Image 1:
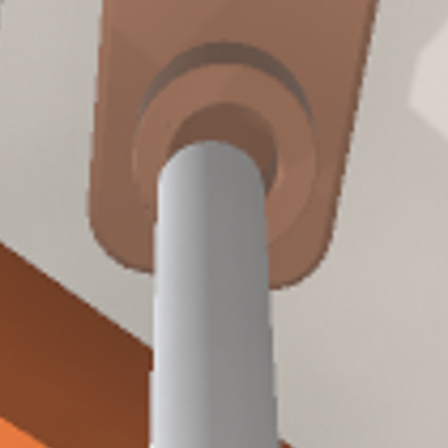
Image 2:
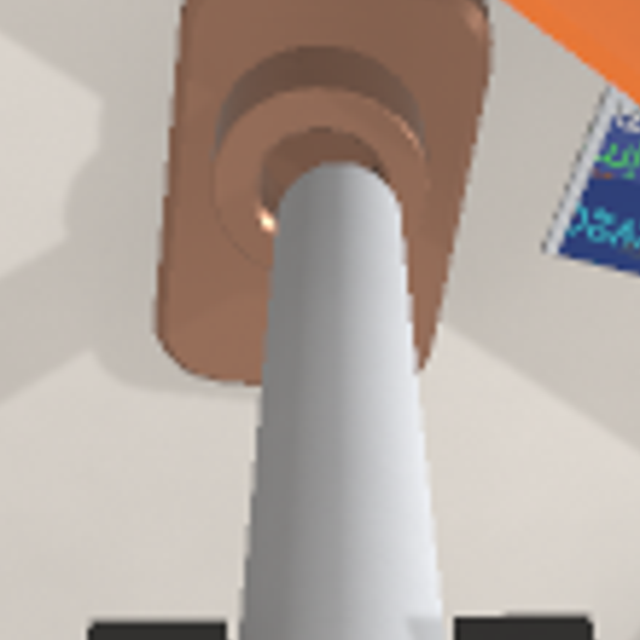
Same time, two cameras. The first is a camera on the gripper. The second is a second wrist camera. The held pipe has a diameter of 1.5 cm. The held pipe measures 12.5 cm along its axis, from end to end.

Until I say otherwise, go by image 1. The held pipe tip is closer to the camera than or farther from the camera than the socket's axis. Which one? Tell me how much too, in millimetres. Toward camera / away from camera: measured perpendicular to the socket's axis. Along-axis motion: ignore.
farther, 0.6 mm
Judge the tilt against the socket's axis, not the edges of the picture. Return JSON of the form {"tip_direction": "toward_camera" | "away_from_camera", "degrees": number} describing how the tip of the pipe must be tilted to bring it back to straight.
{"tip_direction": "away_from_camera", "degrees": 12}
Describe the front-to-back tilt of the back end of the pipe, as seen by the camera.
Leaning away from the camera
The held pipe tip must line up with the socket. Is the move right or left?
right
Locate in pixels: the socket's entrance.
(225, 165)
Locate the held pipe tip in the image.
(210, 192)
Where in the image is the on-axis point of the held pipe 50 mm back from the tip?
(214, 424)
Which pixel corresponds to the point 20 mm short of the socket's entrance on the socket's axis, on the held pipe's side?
(227, 214)
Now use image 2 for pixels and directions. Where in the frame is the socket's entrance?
(320, 190)
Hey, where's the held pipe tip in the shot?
(338, 224)
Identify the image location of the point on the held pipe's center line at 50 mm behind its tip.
(339, 386)
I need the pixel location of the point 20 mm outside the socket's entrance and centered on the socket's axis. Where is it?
(320, 274)
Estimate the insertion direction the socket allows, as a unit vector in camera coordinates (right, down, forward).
[-0.02, -0.66, 0.75]
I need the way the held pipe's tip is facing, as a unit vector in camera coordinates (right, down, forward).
[-0.01, -0.49, 0.87]
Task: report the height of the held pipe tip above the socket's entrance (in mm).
9.5 mm
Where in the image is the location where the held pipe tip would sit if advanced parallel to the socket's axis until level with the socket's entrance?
(338, 185)
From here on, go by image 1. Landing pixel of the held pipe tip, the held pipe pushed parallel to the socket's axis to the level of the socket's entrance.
(210, 170)
